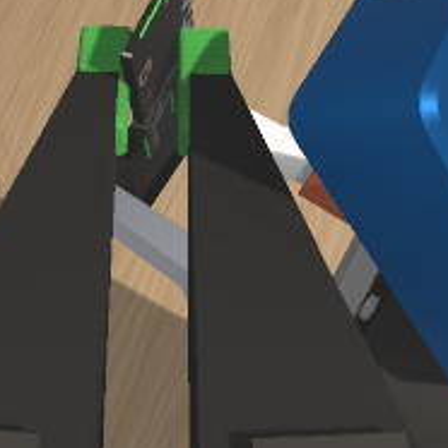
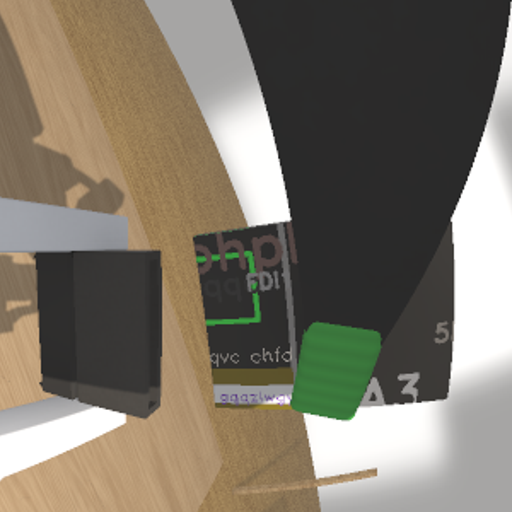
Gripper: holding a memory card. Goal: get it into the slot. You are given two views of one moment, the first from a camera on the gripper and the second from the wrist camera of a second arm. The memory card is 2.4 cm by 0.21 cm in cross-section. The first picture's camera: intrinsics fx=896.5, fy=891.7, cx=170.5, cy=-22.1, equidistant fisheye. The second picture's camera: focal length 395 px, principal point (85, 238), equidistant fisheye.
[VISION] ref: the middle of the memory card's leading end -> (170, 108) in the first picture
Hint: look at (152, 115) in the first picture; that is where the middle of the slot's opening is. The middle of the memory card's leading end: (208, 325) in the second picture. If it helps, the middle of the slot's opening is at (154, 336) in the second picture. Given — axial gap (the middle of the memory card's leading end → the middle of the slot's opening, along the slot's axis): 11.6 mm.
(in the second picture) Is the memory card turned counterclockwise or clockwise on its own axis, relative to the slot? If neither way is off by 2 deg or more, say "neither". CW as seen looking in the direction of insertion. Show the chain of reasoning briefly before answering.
Across its leading end, its midline runs from (194, 235) to (216, 403)
Matched to the slot, that would run from (197, 234) to (214, 408)
So it's rolled about 6° counterclockwise
Final answer: counterclockwise
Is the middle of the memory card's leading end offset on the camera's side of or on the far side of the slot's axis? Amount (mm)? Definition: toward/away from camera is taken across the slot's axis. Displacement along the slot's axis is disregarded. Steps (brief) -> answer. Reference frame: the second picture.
The second picture: leading end at (208, 325), slot at (154, 336)
The first picture: leading end at (170, 108), slot at (152, 115)
Let g be the gap along the axis, d the offset away from the second picture's camera, and s the offset downward in the second picture
s ≈ -2.5 mm
In the second picture it looks 7.0 mm out along the axis: 0.9 g + 0.43 d + 0.01 s = 7.0
In the first picture it looks 3.5 mm across the axis (right is positive): -0.66 d + 0.75 s = 3.5
Solving: g = 11.7 mm, d = -8.1 mm
Final answer: camera's side, 8.1 mm
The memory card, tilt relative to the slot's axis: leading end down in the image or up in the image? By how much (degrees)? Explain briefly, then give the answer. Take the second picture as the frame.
Leading end at (208, 325)
30 mm back along its center line: (438, 304)
If it were straight, that would be at (436, 335)
The difference has a component of 29.9 px up in the image
At about 8.7 px/mm, that's 29.9 / 8.7 = 3.4 mm
Its tail end leans asin(3.4 / 30) = 7° that way, so its leading end points down in the image
Final answer: down, 7 deg
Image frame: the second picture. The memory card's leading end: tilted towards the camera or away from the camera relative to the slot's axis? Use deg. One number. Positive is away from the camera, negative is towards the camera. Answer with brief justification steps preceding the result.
If it were straight, the memory card would be seen about 72° from end-on
It's seen about 70° from end-on
Its tail end leans 72 - 70 = 2° towards the camera, so its leading end points away from the camera
Final answer: 2
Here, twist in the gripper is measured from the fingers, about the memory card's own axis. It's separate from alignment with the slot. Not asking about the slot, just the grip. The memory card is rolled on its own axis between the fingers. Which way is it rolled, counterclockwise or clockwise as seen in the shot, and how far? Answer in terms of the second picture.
Clockwise, 22°
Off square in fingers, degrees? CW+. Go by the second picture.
+22°
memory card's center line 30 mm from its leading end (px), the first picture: (155, 11)
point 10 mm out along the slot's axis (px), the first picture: (150, 84)
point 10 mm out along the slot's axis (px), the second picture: (212, 343)
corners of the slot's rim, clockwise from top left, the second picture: (149, 260), (157, 259), (157, 402), (148, 409)
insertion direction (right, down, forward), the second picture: [-0.81, 0.01, 0.59]
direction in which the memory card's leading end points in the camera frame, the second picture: [-0.80, 0.13, 0.59]
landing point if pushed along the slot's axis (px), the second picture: (132, 317)
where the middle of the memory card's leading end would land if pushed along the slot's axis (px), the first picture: (171, 143)
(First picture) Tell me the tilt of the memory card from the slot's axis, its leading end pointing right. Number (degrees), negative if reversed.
4
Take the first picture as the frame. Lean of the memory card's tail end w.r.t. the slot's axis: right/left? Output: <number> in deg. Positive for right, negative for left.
-4
